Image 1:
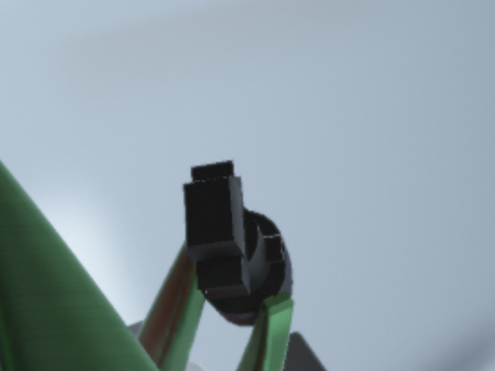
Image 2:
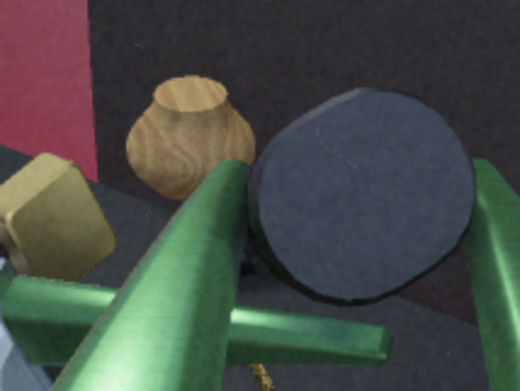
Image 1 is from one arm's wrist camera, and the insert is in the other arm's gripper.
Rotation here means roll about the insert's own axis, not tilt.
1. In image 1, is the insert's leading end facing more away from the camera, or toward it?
toward
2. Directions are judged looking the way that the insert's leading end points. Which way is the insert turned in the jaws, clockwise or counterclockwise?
counterclockwise
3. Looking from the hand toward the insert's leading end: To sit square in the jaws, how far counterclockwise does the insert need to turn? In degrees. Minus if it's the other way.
-31
